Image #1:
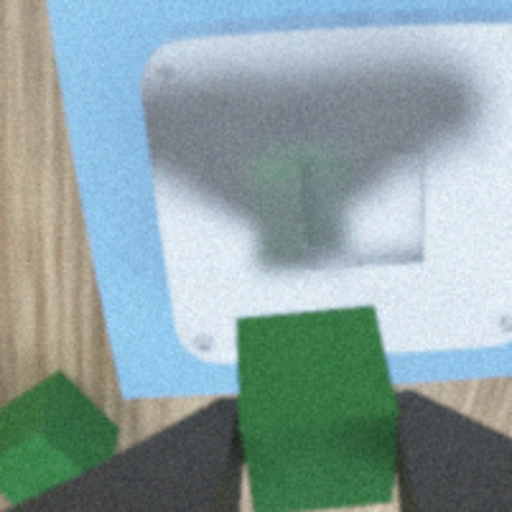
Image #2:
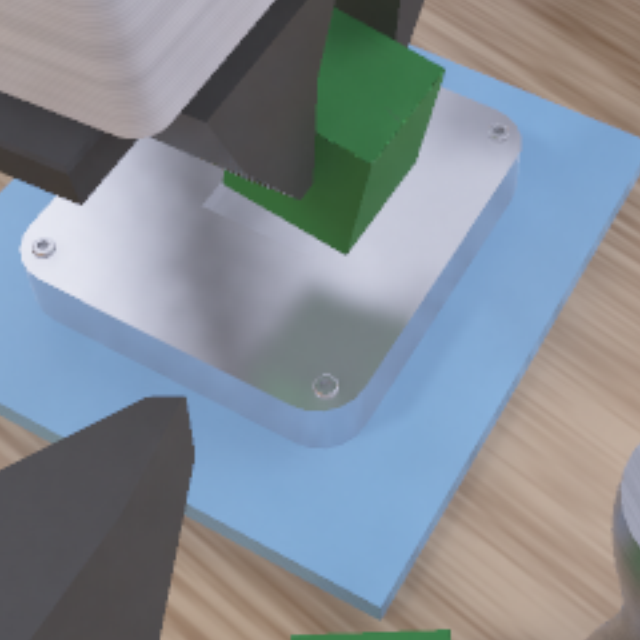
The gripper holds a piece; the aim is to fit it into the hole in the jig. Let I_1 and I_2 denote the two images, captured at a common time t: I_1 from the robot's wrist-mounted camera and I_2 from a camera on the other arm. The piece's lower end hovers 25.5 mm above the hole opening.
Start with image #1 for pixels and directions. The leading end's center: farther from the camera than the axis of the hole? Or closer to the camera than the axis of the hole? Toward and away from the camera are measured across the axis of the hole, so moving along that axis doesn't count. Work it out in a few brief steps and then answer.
Image #1: leading end at (307, 359), hole at (363, 213)
Image #2: leading end at (321, 173), hole at (291, 186)
Let g be the gap along the axis, d the offset away from image #1's camera, and s the offset to the right in image #1
s ≈ -13.0 mm
In image #1 it looks 22.6 mm out along the axis: 0.44 g + 0.89 d + 0.08 s = 22.6
In image #2 it looks 1.7 mm out along the axis: 0.63 g - 0.41 d + 0.66 s = 1.7
Solving: g = 25.4 mm, d = 14.0 mm
Final answer: farther
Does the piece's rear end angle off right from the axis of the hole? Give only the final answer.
yes
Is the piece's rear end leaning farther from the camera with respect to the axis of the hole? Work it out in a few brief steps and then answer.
Leading end at (307, 359)
20 mm back along its center line: (319, 450)
If it were straight, that would be at (311, 436)
The difference has a component of 16.8 px farther from the camera
At about 4.84 px/mm, that's 16.8 / 4.84 = 3.5 mm
Its rear end leans asin(3.5 / 20) = 10° that way, so its leading end points closer to the camera
Final answer: yes
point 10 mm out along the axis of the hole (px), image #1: (368, 237)
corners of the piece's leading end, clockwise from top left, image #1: (234, 316), (374, 303), (372, 396), (247, 408)
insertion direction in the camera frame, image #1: [-0.01, -0.52, 0.85]
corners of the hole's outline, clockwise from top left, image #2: (271, 121), (378, 168), (312, 257), (201, 206)
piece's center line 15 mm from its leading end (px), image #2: (335, 114)
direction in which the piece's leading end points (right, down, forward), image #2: [-0.20, 0.57, 0.80]
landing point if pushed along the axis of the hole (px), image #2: (326, 265)
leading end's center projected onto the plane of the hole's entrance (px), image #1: (304, 283)
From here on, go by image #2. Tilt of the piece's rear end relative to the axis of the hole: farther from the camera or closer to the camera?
closer
